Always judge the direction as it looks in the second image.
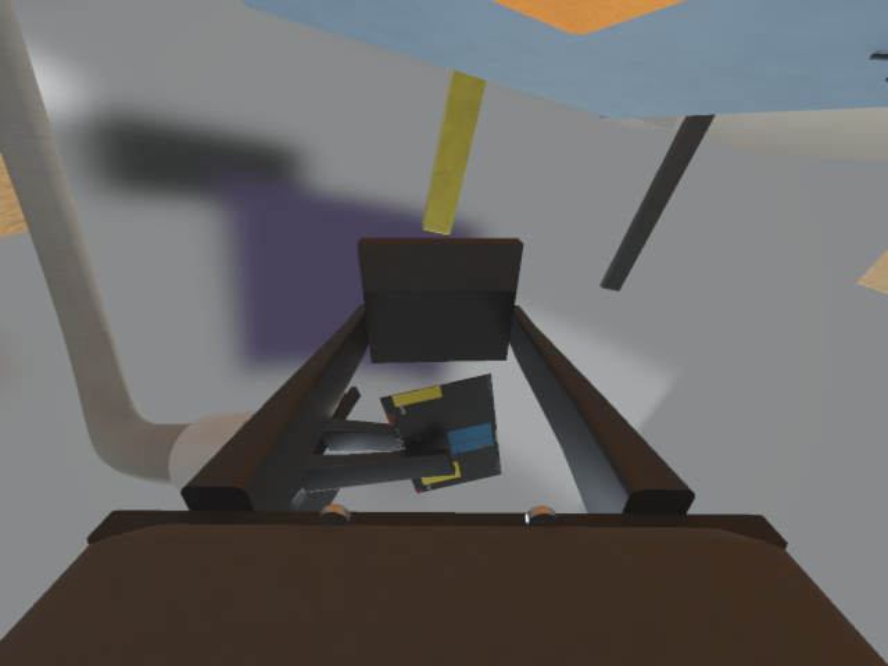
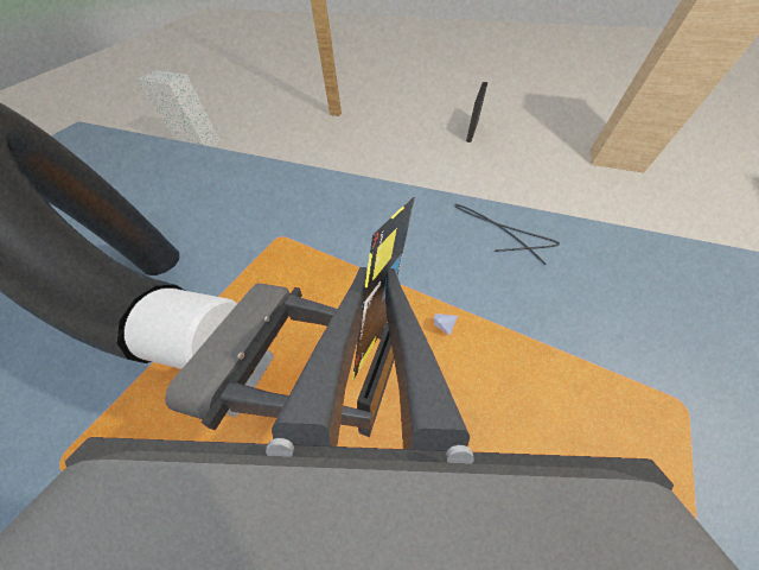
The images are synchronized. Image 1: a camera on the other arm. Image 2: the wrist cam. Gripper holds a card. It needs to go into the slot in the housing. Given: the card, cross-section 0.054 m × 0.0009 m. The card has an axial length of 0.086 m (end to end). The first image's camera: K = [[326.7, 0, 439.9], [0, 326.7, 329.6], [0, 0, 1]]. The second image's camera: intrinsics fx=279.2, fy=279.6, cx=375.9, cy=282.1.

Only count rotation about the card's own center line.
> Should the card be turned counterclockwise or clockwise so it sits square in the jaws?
counterclockwise
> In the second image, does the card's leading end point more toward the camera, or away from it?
away
